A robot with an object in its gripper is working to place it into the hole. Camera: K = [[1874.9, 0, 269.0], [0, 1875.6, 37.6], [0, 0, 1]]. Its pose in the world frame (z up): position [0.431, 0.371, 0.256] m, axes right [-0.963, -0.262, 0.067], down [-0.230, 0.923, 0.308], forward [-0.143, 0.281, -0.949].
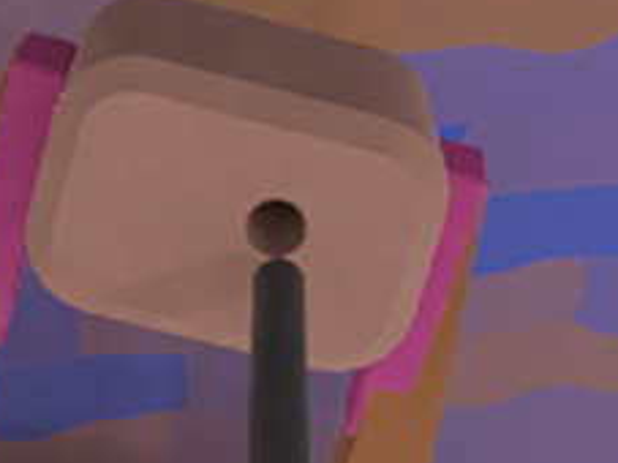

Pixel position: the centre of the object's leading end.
(278, 282)

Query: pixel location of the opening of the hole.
(276, 228)

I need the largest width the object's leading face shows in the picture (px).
53 px

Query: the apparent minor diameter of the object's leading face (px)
49 px

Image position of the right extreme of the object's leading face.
(305, 282)

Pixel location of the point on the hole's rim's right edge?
(307, 228)

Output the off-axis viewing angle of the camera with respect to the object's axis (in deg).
23°

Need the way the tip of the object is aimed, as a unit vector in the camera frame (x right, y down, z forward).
[0.01, -0.27, 0.96]

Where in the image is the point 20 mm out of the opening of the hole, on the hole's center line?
(275, 325)

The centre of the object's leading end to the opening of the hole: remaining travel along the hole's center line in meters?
0.0040 m

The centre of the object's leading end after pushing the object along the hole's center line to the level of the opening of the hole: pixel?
(278, 264)

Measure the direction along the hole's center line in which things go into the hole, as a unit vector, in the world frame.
[-0.08, 0.02, -1.00]

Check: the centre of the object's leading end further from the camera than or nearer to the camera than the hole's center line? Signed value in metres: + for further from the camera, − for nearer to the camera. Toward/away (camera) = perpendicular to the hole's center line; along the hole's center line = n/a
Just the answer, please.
+0.0034

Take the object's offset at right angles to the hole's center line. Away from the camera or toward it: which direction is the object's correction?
Toward the camera.

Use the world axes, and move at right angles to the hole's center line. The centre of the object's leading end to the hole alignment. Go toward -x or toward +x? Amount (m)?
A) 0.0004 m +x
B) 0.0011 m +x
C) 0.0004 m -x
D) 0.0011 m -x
B

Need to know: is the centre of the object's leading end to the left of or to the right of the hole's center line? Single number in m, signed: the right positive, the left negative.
+0.0002

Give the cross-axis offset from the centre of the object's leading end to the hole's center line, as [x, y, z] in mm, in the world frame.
[1.1, -3.2, -0.1]

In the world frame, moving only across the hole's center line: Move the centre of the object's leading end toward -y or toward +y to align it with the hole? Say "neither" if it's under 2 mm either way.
-y

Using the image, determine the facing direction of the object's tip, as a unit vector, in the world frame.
[-0.08, 0.02, -1.00]

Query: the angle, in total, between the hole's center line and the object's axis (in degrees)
0°
